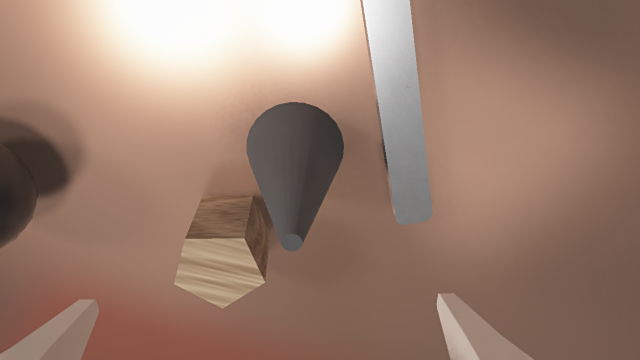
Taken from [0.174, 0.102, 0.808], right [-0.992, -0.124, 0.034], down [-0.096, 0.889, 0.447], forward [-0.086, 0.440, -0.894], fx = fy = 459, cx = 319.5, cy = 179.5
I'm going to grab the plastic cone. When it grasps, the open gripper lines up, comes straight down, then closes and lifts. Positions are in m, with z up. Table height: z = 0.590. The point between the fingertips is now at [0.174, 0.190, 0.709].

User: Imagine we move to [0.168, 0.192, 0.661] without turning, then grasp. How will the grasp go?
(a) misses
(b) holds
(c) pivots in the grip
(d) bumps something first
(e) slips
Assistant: b

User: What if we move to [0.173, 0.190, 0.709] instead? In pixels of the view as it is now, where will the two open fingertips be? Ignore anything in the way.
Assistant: [99, 305] and [439, 299]

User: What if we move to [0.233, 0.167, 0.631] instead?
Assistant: [16, 113] and [256, 112]

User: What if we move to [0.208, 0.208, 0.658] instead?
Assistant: [62, 243] and [305, 240]

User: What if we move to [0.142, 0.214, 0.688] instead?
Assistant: [223, 322] and [493, 317]
